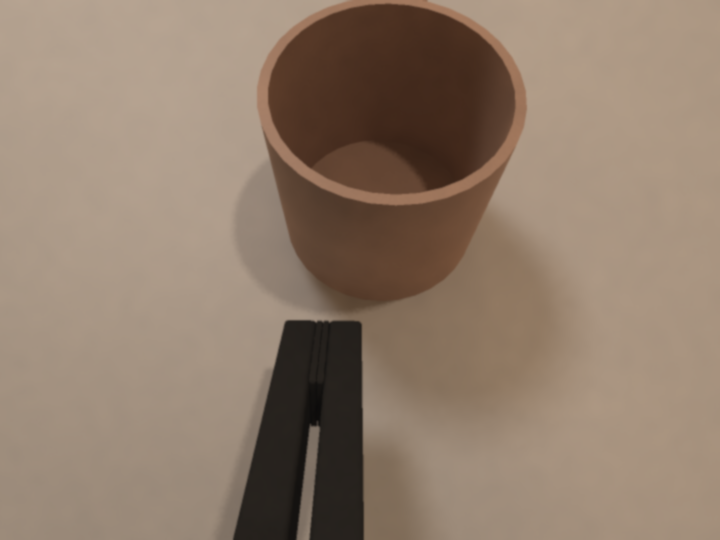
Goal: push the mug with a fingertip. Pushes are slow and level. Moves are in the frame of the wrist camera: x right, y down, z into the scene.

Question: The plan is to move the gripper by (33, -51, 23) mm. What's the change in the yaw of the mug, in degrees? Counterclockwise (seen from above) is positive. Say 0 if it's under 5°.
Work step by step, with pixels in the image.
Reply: The push goes from (323, 341) to (415, 195).
In the image, it goes mostly up.
The center of mass is at (385, 162). Projected to the push's height, it's at (387, 148).
The push's line passes right of the center of mass.
Pushing up, right of the center of mass, turns it counterclockwise.
Answer: 17
